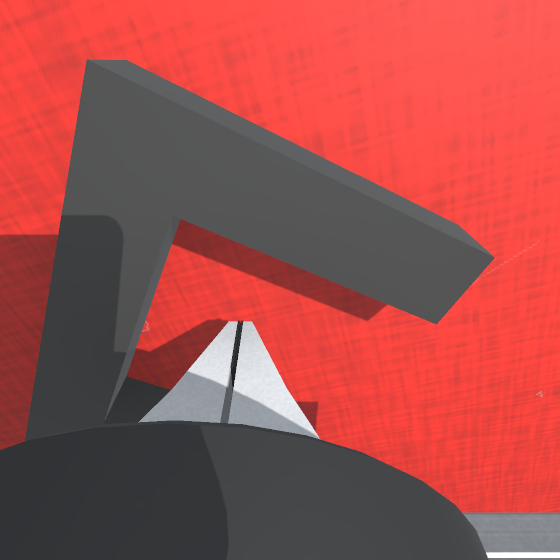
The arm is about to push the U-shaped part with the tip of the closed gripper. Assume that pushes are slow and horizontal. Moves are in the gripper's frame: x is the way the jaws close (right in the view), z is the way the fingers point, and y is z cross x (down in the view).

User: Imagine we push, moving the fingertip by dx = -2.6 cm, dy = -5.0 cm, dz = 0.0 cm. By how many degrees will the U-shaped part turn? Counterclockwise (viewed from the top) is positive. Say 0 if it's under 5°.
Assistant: 14

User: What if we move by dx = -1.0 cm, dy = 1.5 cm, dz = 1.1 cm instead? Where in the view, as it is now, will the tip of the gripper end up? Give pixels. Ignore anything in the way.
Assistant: (218, 356)
